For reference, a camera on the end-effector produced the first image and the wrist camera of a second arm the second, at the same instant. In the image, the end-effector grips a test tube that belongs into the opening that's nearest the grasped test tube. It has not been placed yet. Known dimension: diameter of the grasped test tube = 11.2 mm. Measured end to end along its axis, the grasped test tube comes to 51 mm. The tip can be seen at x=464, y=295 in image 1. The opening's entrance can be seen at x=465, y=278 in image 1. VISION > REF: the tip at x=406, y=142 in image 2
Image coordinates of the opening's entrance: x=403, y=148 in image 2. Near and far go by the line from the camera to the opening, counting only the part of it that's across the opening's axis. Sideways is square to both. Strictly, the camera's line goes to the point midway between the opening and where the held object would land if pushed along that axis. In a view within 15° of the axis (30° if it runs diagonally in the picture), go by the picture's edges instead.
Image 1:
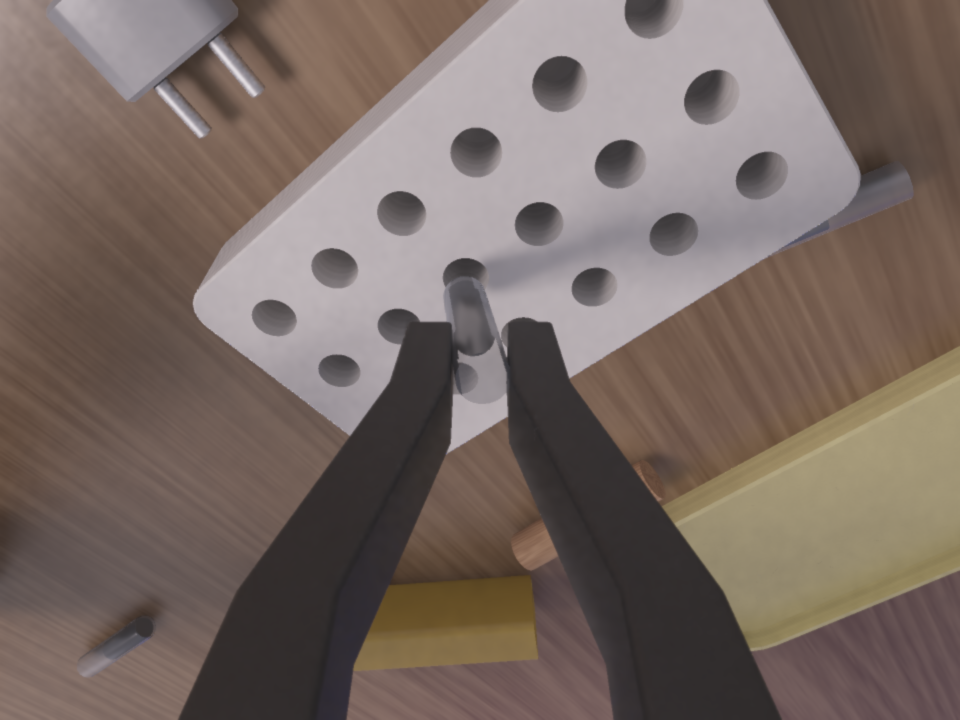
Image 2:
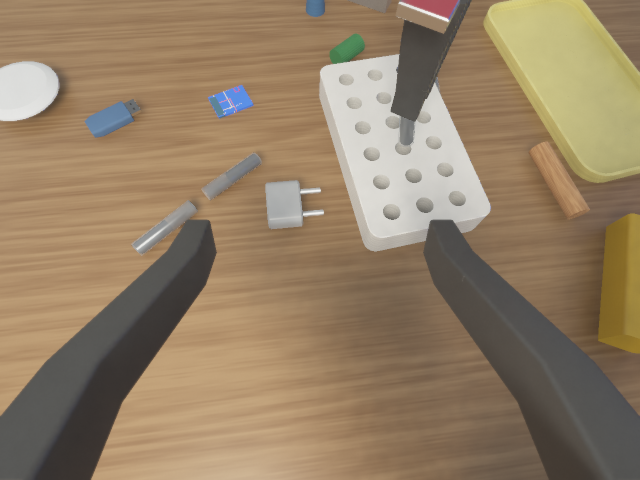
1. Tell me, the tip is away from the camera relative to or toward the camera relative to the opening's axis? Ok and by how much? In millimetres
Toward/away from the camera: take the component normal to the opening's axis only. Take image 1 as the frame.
Away, 1 mm
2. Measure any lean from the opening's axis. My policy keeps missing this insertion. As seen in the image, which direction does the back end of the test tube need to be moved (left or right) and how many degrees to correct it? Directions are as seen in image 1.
Left, 5 degrees
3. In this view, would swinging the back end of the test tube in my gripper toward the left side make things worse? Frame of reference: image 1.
No
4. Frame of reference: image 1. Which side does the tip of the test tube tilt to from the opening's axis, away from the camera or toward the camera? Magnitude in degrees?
Away, 14°
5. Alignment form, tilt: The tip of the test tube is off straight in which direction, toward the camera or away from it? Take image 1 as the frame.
The tip is off straight by 14° away from the camera.
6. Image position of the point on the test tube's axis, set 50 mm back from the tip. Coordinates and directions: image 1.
x=483, y=377
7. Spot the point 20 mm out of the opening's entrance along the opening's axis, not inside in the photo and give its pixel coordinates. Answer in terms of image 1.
x=464, y=320
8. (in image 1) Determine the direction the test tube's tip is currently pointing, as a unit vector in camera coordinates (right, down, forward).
[-0.09, -0.40, 0.91]
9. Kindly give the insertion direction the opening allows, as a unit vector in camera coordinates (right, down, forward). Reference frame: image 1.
[0.00, -0.61, 0.79]
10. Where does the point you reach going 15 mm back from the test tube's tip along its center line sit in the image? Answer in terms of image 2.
x=407, y=125
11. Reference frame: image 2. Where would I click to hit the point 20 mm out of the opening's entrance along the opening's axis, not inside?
x=409, y=131
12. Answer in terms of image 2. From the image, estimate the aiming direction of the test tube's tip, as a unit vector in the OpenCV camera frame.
[0.14, 0.55, 0.82]
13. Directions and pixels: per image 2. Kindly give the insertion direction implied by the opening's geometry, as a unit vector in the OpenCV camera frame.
[-0.03, 0.38, 0.92]
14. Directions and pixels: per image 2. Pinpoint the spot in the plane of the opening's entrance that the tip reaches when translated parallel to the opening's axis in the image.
x=403, y=148
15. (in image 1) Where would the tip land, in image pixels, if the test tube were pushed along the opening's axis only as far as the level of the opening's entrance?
x=464, y=279
